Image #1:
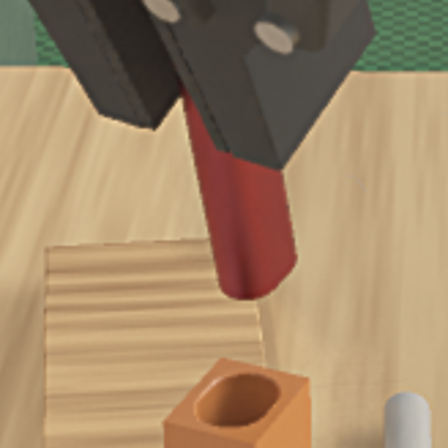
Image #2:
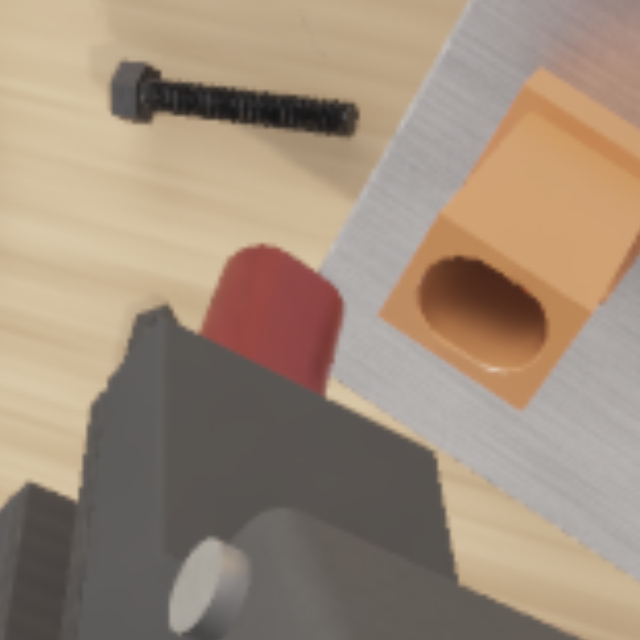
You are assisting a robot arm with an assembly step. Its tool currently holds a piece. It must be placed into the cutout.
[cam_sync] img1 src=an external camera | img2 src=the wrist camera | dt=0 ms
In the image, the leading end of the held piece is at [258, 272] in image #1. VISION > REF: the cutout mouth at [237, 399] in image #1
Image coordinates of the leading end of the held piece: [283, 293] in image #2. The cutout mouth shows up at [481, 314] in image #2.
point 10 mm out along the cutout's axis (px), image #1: [235, 331]
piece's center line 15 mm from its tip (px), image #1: [242, 187]
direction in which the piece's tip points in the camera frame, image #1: [0.16, 0.77, 0.62]
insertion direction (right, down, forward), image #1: [0.03, 0.90, 0.44]
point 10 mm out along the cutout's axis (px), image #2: [449, 359]
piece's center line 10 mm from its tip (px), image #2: [265, 354]
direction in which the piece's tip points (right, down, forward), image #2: [0.16, -0.59, 0.79]
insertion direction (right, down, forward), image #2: [0.39, -0.46, 0.80]
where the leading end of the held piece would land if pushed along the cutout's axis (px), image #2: [320, 256]
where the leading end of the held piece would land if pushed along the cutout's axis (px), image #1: [260, 333]
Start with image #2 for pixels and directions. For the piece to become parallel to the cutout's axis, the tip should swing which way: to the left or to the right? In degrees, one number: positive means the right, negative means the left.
13
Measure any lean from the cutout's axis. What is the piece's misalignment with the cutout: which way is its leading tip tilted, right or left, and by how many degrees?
Left, 13 degrees
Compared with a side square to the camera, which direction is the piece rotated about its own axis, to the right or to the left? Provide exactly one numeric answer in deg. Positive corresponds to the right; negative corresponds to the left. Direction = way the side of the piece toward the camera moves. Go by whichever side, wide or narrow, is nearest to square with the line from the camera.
21
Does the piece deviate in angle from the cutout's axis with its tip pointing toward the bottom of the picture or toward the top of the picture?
up
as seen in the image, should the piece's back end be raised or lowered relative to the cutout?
it should be raised.
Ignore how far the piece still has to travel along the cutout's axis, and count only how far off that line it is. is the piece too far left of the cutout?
yes
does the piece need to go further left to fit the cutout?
no
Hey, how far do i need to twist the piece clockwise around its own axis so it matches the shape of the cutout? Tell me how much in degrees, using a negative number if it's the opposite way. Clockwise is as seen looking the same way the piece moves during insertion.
-11
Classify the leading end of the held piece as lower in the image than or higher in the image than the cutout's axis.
higher
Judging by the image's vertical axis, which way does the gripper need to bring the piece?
Down
